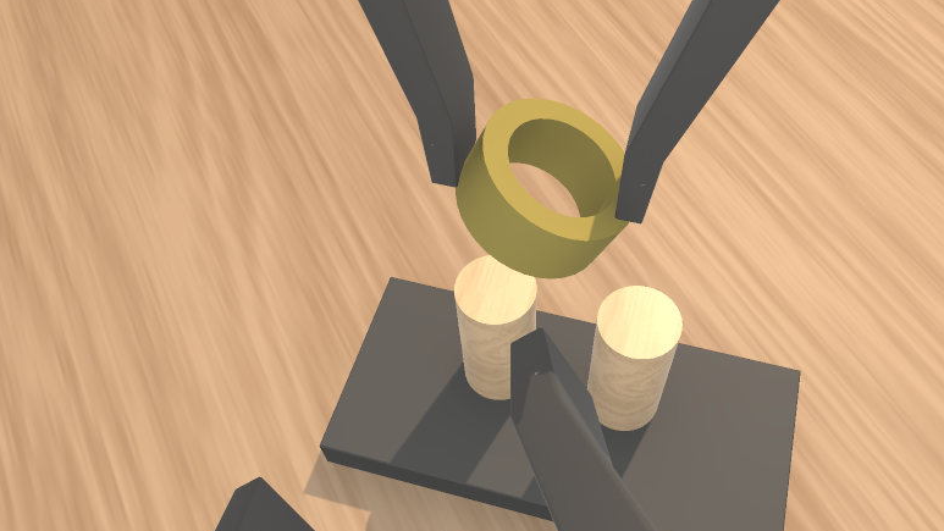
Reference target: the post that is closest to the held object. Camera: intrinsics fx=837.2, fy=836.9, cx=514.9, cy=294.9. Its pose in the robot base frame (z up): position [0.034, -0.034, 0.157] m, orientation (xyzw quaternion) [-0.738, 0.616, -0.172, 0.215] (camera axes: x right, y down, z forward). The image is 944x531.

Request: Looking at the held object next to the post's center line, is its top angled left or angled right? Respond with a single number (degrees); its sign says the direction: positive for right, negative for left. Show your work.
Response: Leading end at [531, 208]
10 mm back along its center line: [548, 186]
If it were straight, that would be at [531, 183]
The difference has a component of 16.8 px right
At about 4.07 px/mm, that's 16.8 / 4.07 = 4.1 mm
Its top leans asin(4.1 / 10) = 24° that way, so its leading end points left
Answer: +24

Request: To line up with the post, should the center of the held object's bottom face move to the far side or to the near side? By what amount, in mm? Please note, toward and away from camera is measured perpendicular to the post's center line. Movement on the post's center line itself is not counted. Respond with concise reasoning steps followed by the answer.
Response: Leading end at [531, 208], post at [495, 288]
Gap along the axis ≈ 43.5 mm
Pushed straight on, it lands at [530, 298]
Its miss has a component of 10.5 px to the near side
Scale that way ≈ 2.82 px/mm
Offset = 10.5 / 2.82 = 3.7 mm
Answer: Far side, 3.7 mm

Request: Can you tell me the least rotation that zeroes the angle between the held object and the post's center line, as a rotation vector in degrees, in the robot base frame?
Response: [-24, -4, 0]

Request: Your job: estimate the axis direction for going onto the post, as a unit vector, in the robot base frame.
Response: [0.00, 0.00, -1.00]

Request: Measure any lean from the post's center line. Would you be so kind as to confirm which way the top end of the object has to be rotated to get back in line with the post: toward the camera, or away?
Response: Away

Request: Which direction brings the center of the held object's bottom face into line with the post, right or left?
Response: Left

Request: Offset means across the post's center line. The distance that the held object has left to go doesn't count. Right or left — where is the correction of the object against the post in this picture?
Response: Left

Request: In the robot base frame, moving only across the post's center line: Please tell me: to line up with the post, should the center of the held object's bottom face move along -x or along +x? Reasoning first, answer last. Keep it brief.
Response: Move right ≈ -10.4 mm, along [0.20, -0.98, 0.00]
Move to the far side ≈ 3.7 mm, along [0.98, 0.20, 0.00]
x: -10.4 × 0.2 + 3.7 × 0.98 = 1.5 mm
Answer: +x
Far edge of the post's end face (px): [495, 254]
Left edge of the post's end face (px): [454, 289]
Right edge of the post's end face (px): [536, 287]
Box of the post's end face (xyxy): [454, 255, 536, 324]
